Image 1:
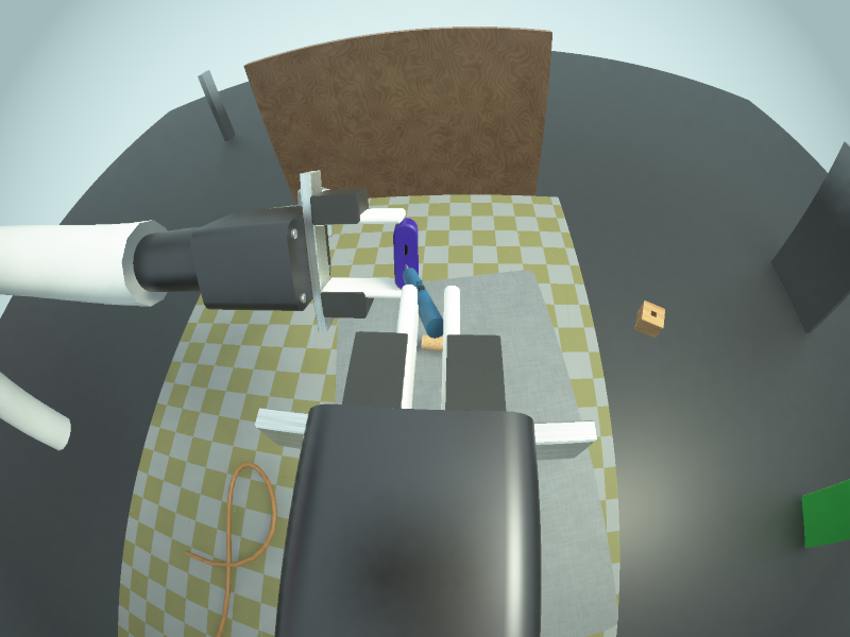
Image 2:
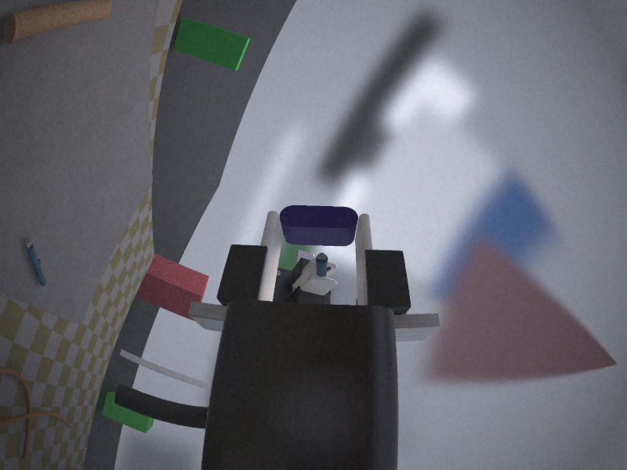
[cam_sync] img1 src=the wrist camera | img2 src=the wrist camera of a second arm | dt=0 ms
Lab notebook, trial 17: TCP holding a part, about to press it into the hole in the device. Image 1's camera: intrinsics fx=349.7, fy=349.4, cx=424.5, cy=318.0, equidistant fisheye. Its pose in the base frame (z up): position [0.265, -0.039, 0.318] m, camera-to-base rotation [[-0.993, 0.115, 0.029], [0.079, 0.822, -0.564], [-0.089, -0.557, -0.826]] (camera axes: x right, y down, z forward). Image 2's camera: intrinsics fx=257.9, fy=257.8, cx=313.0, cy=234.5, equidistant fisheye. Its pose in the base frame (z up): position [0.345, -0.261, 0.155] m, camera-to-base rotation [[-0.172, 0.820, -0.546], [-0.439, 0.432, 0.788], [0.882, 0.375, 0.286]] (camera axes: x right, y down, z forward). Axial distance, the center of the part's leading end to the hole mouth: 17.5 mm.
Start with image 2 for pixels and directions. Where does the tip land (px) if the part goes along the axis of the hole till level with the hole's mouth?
[321, 235]

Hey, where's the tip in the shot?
[321, 253]

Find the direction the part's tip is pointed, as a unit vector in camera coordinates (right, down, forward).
[-0.03, -0.39, -0.92]

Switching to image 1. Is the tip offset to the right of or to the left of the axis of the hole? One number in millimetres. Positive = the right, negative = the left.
0.5

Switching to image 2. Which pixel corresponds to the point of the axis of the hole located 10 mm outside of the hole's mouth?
[327, 246]

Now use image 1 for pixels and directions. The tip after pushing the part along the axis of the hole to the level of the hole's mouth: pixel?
[406, 256]

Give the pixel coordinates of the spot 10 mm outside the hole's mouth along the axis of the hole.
[405, 256]

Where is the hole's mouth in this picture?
[406, 250]

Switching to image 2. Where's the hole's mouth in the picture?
[328, 236]

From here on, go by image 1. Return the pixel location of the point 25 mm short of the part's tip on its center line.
[416, 289]

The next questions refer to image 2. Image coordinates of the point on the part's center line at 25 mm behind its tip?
[321, 265]

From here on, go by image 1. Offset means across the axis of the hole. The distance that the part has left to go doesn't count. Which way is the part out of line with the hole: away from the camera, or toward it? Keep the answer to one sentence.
It is out of line away from the camera.

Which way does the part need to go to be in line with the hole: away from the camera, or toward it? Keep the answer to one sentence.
It needs to go toward the camera.

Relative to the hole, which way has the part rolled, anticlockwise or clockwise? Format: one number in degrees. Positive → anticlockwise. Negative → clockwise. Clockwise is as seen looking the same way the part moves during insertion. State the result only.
0.0

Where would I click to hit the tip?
[405, 267]

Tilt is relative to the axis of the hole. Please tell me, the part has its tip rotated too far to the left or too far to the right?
Too far to the left.
